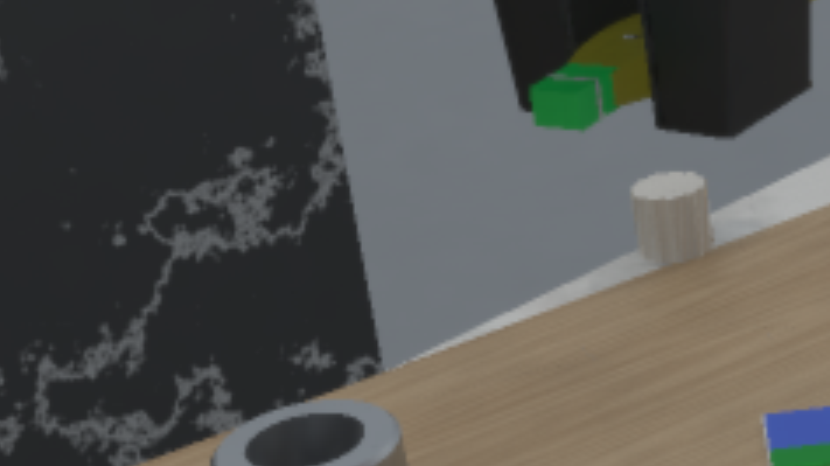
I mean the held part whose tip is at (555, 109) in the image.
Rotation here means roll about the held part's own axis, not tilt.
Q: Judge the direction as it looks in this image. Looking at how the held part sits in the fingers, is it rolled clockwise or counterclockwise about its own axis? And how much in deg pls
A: 0 degrees

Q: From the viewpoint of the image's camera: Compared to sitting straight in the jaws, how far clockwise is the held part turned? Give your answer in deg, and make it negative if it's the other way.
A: 0
